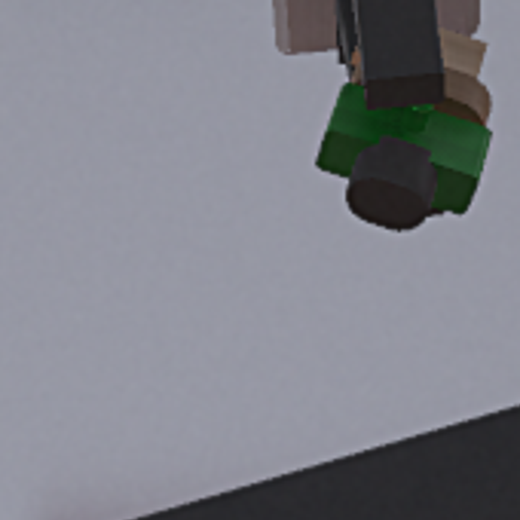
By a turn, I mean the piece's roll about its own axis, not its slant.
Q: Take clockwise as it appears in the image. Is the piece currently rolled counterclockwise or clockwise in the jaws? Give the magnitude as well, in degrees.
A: Clockwise, 17°
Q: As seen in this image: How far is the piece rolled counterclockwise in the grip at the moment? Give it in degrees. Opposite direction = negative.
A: -17
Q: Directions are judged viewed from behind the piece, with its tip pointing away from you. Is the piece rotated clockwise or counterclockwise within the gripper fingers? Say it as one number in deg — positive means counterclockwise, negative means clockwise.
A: 17
